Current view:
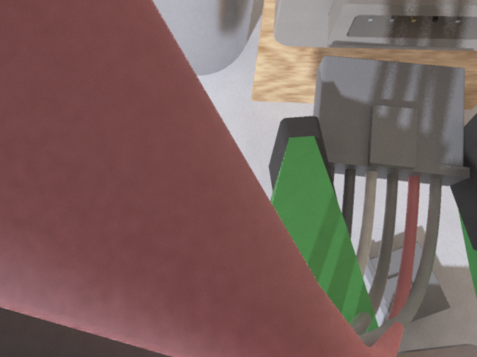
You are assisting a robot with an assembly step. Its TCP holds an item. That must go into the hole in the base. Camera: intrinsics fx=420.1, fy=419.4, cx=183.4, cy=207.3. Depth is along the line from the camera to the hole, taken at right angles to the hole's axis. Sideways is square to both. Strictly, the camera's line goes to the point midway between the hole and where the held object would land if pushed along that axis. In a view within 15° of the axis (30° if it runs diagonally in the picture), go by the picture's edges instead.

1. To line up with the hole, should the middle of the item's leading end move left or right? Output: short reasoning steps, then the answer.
Leading end at (387, 69), hole at (424, 27)
Gap along the axis ≈ 6.4 mm
Pushed straight in, it lands at (387, 41)
Its miss has a component of 37.6 px left
Scale that way ≈ 5.52 px/mm
Offset = 37.6 / 5.52 = 6.8 mm
Answer: Right

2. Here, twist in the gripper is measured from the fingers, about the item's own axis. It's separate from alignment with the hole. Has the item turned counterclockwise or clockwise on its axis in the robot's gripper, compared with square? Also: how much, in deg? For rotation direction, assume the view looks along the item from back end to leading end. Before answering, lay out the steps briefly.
Across its leading end, its midline runs from (320, 62) to (456, 75)
Square in the fingers, that would run from (320, 62) to (455, 76)
So it's rolled about 1° counterclockwise
Answer: 1° counterclockwise

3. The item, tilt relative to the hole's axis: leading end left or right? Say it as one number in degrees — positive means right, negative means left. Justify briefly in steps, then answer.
Leading end at (387, 69)
20 mm back along its center line: (382, 159)
If it were straight, that would be at (387, 159)
The difference has a component of 4.7 px left
At about 5.45 px/mm, that's 4.7 / 5.45 = 0.9 mm
Its back end leans asin(0.9 / 20) = 3° that way, so its leading end points right
Answer: 3

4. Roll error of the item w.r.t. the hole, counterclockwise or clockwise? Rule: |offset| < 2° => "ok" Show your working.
Across its leading end, its midline runs from (320, 62) to (456, 75)
Matched to the hole, that would run from (319, 64) to (458, 73)
So it's rolled about 3° clockwise
Answer: Clockwise

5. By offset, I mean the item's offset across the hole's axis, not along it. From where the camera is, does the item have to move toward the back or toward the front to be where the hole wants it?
front

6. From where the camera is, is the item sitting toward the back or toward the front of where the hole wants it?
back

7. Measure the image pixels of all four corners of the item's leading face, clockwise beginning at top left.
(324, 54), (466, 67), (447, 83), (316, 70)
